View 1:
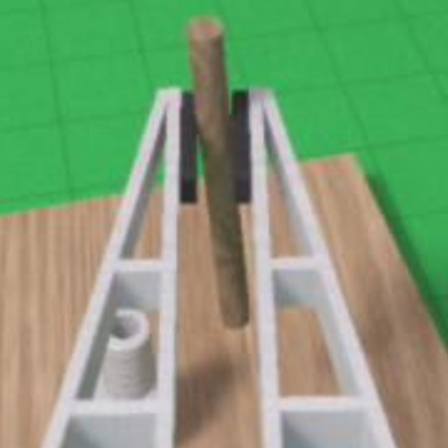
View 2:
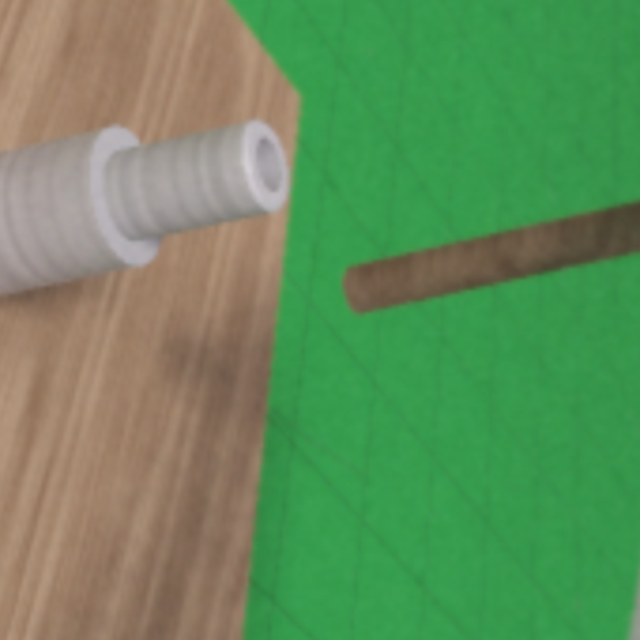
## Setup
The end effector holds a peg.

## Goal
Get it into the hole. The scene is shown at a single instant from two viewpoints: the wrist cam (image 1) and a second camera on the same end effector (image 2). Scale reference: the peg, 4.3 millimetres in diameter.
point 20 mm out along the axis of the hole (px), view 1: [116, 230]

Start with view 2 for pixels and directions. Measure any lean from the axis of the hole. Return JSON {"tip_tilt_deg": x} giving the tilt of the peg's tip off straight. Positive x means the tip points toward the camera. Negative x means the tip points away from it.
{"tip_tilt_deg": -5}
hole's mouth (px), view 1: [124, 326]

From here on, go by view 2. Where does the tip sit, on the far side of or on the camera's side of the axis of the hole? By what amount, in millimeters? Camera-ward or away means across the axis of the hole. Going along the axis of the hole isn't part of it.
far side, 10.9 mm
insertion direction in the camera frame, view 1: [-0.01, 0.79, 0.61]
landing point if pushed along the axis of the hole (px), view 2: [348, 291]
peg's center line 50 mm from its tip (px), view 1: [208, 64]
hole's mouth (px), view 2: [269, 165]
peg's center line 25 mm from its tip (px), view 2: [621, 230]
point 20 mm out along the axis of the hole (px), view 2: [500, 114]
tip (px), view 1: [235, 317]
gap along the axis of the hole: 0.6 mm
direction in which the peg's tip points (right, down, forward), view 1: [0.06, 0.75, 0.66]
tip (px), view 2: [355, 290]
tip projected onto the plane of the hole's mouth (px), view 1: [235, 320]

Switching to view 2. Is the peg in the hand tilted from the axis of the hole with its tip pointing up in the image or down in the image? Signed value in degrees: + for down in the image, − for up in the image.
+1

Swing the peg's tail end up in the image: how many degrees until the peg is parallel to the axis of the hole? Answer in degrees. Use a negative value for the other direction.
-1
